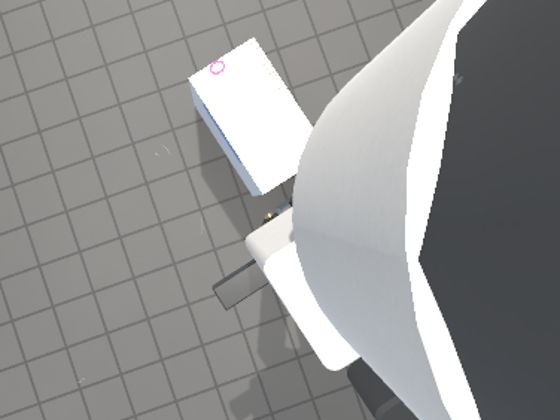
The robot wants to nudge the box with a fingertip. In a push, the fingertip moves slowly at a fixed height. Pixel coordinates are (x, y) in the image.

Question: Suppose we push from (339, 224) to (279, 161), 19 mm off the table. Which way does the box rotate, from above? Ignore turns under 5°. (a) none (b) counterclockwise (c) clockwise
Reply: a
